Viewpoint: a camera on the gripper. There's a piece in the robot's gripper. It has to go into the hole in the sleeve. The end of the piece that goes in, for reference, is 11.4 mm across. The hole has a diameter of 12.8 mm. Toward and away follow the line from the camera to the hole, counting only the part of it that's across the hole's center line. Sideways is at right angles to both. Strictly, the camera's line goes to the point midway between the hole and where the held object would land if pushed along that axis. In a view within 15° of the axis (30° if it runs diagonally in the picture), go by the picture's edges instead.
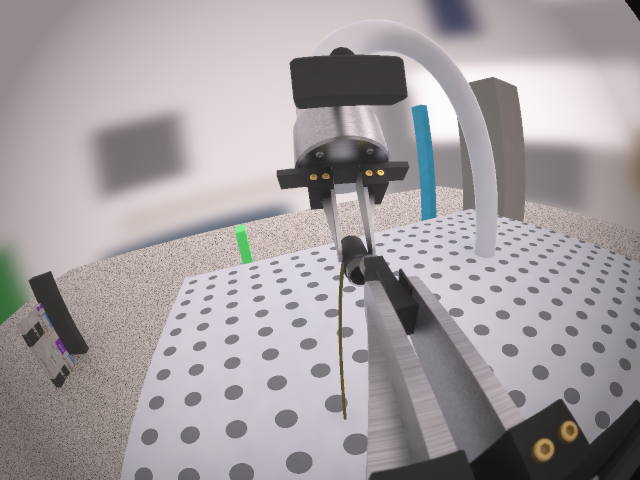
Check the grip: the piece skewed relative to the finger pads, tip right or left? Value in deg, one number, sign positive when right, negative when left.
-4
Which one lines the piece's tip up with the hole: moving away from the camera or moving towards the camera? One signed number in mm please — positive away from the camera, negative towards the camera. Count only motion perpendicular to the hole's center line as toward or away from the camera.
10.7
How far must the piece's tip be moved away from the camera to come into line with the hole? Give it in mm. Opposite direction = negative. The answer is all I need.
10.7
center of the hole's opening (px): [361, 275]
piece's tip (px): [369, 263]
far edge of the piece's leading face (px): [372, 270]
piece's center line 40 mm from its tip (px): [396, 308]
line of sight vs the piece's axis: 31°
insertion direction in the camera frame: [0.00, -0.37, 0.93]
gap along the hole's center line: 9.4 mm
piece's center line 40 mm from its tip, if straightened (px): [390, 309]
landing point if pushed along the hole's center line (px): [365, 255]
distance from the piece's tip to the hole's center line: 12.6 mm
